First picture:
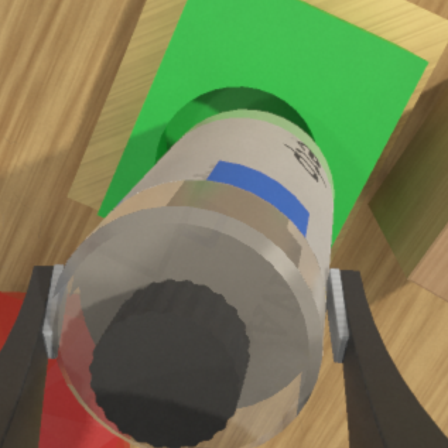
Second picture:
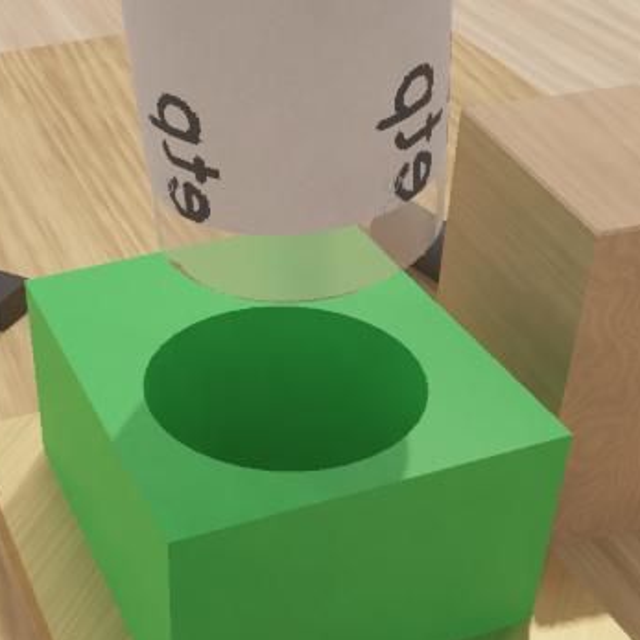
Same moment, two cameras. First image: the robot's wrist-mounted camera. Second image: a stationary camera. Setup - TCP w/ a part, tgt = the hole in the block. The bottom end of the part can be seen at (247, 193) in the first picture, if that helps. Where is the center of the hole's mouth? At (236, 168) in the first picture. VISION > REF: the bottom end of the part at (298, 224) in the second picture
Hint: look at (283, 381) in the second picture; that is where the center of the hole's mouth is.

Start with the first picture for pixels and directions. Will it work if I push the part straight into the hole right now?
No. Tilt the part's back end 7.6° right, pivoting on its leading end. Move the part 2.6 mm left. Then guide it straight in.
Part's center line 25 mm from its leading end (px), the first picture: (234, 223)
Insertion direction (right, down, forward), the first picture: [0.04, -0.31, 0.95]
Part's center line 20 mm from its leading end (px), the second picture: (291, 107)
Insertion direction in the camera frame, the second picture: [0.05, 0.78, 0.62]
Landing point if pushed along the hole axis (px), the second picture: (291, 373)
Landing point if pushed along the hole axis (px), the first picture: (246, 166)
